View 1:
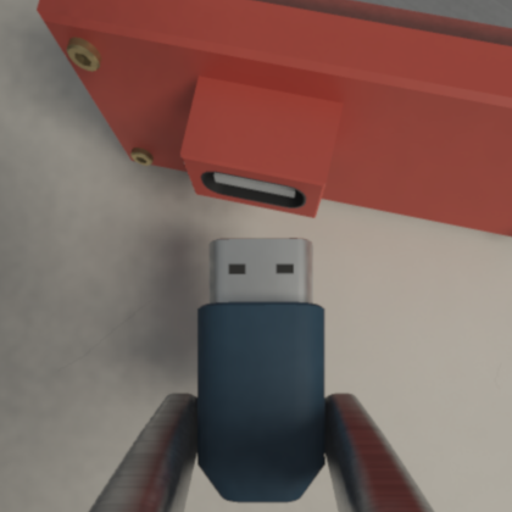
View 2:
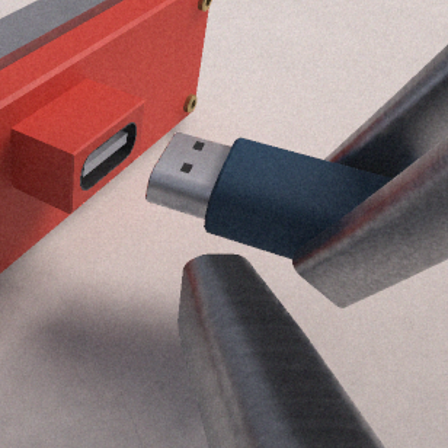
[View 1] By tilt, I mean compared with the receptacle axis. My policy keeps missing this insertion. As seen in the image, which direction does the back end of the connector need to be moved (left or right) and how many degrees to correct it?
Left, 12.6 degrees
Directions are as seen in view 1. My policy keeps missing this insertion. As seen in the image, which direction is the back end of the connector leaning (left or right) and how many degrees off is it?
Right, 12.6 degrees
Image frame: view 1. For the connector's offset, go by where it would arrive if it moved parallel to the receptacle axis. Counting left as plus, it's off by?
-3.5 mm
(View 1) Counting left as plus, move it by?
3.5 mm
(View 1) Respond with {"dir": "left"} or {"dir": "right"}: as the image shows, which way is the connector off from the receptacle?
{"dir": "right"}
